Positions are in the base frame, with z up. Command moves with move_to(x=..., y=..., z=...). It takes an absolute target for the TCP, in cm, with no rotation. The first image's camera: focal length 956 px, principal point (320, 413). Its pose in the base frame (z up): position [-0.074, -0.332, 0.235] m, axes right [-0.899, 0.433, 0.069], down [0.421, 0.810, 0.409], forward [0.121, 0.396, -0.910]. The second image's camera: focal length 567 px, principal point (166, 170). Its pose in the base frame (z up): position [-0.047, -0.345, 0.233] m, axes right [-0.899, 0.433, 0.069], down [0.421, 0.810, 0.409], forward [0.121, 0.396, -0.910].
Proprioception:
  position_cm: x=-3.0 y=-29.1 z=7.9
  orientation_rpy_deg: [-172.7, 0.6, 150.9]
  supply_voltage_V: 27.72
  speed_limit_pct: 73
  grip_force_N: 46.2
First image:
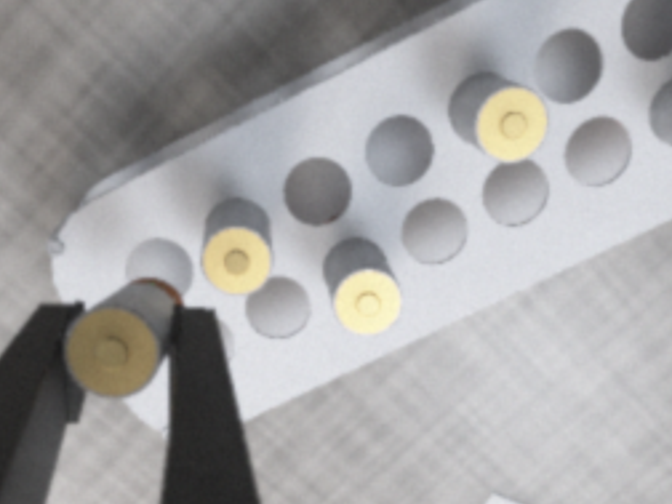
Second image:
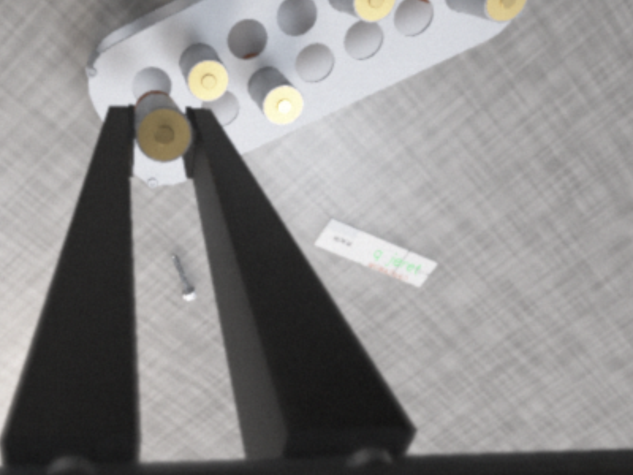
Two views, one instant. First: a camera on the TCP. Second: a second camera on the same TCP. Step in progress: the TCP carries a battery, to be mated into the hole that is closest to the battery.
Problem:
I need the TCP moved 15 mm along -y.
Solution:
move_to(x=-3.0, y=-30.6, z=7.9)

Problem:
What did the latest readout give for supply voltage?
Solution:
27.72 V

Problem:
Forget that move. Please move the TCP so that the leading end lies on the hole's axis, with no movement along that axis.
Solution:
move_to(x=-3.1, y=-29.2, z=7.9)
